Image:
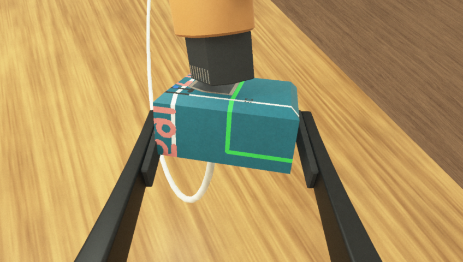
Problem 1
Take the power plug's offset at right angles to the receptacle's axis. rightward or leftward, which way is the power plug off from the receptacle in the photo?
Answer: rightward

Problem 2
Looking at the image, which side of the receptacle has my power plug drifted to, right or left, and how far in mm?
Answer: Right, 0.8 mm

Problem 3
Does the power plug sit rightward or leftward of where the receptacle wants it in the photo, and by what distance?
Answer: Rightward, 0.8 mm

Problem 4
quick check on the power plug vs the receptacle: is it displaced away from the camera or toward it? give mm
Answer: toward the camera, 10.3 mm

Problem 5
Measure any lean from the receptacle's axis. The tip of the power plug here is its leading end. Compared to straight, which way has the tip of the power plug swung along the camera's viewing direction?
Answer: Toward the camera

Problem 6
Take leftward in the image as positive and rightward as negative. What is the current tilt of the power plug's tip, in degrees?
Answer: -9°

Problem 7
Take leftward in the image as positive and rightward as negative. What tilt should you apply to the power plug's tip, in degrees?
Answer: 9°

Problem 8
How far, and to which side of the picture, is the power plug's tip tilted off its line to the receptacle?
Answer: 9° to the right
